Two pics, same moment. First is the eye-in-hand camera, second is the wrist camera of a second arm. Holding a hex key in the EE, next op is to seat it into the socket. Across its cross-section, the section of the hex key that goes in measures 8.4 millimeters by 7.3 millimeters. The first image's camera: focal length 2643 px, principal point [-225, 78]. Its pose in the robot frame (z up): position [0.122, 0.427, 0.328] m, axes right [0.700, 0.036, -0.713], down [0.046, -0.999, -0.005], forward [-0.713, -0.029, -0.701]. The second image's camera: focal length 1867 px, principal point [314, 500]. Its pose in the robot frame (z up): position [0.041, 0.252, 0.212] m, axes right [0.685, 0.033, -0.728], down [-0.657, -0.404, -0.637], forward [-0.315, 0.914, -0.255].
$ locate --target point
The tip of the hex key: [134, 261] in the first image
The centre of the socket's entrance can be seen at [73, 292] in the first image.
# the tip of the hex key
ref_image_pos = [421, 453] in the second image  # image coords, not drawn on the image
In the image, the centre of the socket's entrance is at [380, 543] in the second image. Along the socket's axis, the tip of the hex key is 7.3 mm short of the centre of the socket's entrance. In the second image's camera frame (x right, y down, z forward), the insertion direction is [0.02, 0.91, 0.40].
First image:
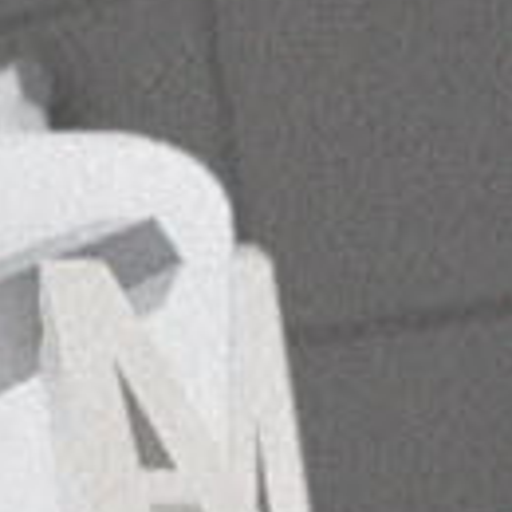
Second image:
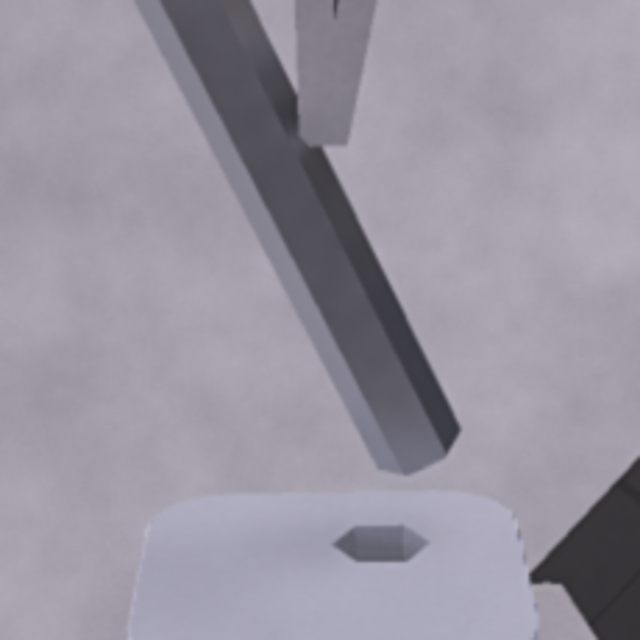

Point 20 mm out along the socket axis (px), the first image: [104, 323]
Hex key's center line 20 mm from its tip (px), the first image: [51, 300]
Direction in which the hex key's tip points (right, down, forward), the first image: [0.42, -0.07, 0.91]
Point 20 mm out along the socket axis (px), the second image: [379, 332]
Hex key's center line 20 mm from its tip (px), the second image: [325, 264]
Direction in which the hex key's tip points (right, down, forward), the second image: [0.44, 0.80, 0.41]
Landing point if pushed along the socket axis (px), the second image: [421, 527]
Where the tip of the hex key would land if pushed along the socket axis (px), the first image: [122, 252]

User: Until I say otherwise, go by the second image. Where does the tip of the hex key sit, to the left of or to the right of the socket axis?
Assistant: Right

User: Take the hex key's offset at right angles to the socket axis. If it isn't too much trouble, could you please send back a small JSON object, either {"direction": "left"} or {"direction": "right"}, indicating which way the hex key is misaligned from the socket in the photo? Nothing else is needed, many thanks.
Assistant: {"direction": "right"}

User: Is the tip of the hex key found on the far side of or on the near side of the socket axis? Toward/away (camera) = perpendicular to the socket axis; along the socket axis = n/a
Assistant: Far side

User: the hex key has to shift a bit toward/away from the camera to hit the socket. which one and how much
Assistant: toward, 3.4 mm

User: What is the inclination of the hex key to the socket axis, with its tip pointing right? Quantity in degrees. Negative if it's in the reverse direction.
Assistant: +24.5

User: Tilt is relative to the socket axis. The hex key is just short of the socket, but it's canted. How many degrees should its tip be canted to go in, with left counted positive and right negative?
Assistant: +24.5°

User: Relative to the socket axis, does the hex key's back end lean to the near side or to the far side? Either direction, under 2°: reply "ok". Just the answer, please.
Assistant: Near side

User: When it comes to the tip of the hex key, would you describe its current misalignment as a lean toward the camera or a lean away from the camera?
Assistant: Away

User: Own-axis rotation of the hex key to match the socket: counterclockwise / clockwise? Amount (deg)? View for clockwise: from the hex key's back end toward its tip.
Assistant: 4.9° clockwise
